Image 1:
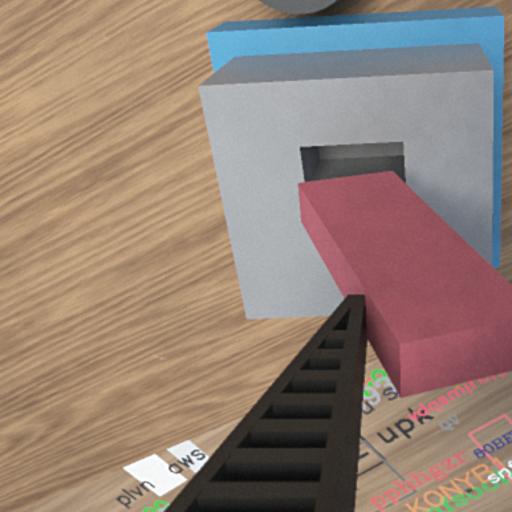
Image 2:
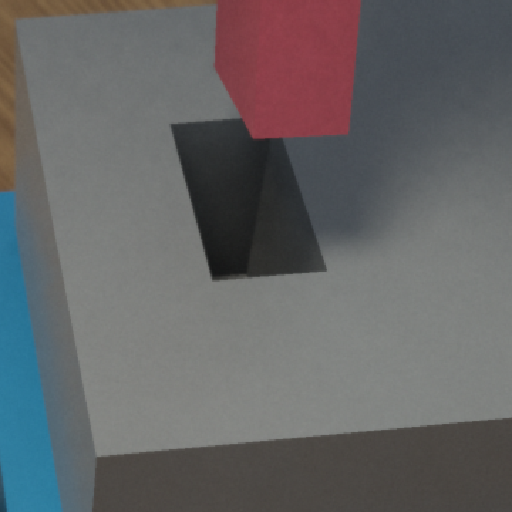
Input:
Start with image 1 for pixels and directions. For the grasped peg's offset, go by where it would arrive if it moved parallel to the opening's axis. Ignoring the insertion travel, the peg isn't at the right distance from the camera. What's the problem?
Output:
It's too far from the camera.
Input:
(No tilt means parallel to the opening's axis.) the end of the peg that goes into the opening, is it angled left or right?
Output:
left
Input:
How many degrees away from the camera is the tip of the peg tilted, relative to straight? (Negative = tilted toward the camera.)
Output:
6°
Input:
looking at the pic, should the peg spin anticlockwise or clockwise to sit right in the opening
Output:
anticlockwise
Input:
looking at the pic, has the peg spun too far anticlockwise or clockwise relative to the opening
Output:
clockwise
